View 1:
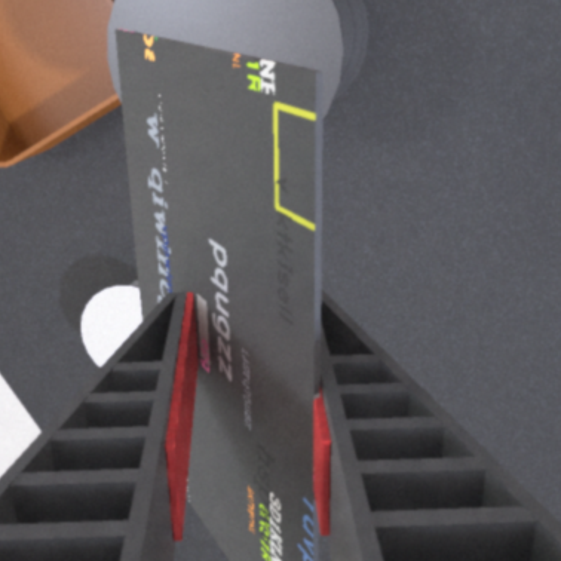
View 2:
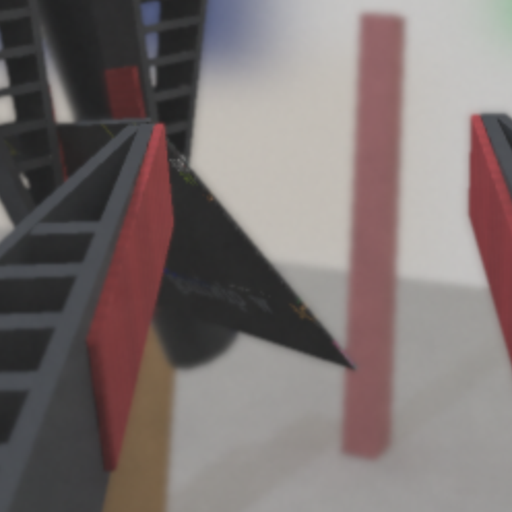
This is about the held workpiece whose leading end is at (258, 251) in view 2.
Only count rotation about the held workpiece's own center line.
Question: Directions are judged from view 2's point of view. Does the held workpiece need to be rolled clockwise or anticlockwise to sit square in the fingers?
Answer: clockwise
